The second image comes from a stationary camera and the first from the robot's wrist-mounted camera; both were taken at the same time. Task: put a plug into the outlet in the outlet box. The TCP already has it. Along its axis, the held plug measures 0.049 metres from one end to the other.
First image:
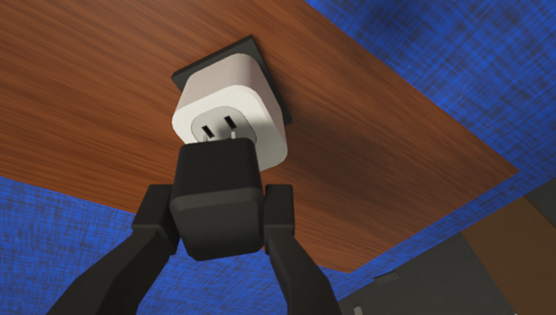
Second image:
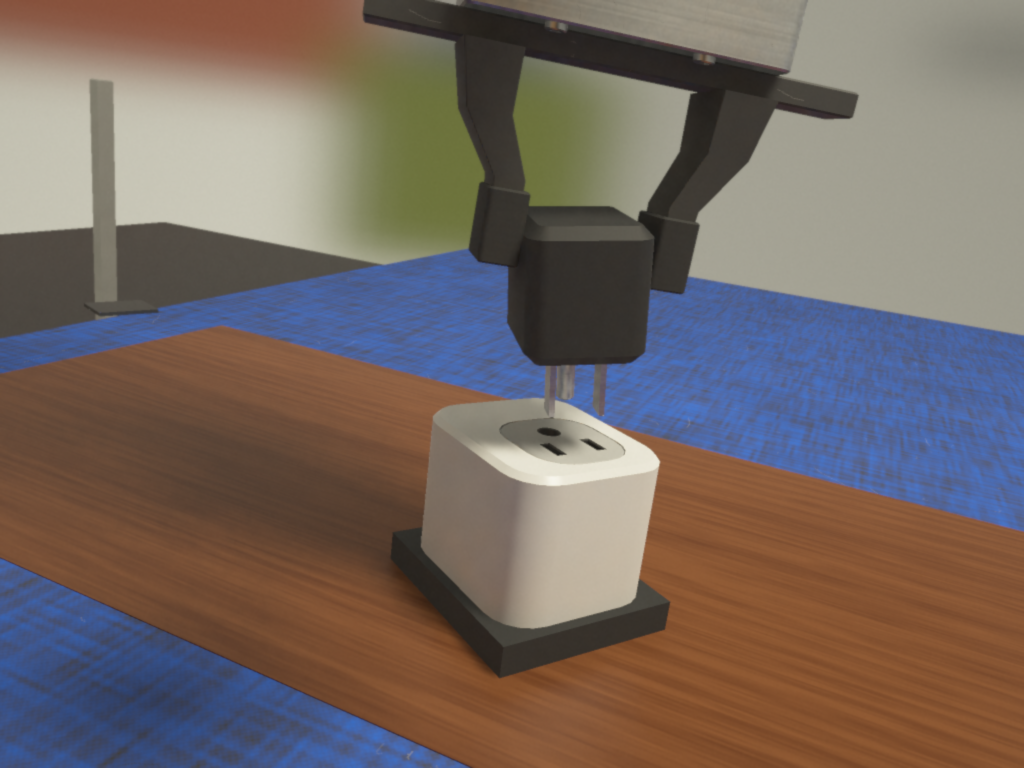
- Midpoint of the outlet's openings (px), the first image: [224, 134]
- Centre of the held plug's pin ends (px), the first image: [221, 147]
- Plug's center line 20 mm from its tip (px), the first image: [222, 175]
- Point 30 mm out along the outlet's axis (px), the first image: [219, 177]
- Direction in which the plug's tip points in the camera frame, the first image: [-0.17, -0.61, 0.77]
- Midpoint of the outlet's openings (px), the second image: [561, 439]
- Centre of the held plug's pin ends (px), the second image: [569, 405]
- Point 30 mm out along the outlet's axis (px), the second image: [577, 328]
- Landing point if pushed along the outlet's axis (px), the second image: [564, 439]
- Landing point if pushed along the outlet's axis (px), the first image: [223, 135]
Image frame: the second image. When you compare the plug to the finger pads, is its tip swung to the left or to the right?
Right
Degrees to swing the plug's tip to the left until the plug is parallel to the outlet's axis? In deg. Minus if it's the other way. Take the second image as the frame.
5
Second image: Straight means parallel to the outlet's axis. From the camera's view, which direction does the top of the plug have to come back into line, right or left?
Right
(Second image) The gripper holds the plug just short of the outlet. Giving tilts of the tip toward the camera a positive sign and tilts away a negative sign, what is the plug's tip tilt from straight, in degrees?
-4°
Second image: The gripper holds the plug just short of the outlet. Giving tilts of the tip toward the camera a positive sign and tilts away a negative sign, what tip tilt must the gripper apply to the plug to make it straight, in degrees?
+4°
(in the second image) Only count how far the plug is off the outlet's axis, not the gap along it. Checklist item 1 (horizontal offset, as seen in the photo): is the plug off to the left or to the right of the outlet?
Right
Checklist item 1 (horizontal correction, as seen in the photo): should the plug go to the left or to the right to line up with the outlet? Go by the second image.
Left
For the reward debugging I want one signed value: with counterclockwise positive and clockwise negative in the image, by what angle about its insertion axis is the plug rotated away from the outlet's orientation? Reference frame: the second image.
-24°
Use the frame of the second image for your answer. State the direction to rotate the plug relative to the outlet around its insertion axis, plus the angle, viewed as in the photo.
counterclockwise, 24°
